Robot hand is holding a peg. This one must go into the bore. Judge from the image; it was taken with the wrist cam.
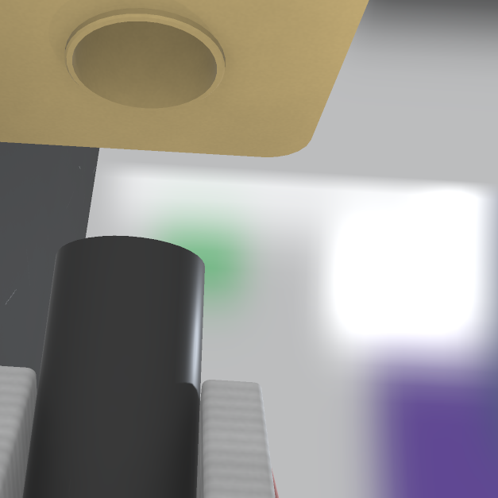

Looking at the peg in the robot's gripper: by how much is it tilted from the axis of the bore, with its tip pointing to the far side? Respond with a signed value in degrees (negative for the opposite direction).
0.1

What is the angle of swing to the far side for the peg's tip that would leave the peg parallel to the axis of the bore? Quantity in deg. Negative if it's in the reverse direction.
-0.1

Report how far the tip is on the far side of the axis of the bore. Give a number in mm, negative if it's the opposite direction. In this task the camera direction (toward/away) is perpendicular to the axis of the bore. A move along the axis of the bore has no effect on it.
8.0

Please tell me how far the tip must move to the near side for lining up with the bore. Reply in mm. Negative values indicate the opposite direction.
8.0

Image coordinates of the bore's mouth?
[144, 68]

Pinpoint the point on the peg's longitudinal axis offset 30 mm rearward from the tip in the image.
[115, 443]

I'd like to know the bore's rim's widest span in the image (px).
145 px

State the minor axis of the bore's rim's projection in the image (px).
86 px

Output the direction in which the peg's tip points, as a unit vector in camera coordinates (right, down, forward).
[0.06, -0.90, 0.44]

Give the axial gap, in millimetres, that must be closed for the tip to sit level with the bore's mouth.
36.4 mm

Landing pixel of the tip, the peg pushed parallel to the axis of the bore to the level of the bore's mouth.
[144, 92]

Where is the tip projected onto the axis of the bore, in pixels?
[129, 247]

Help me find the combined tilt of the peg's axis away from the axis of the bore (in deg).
0.2 degrees
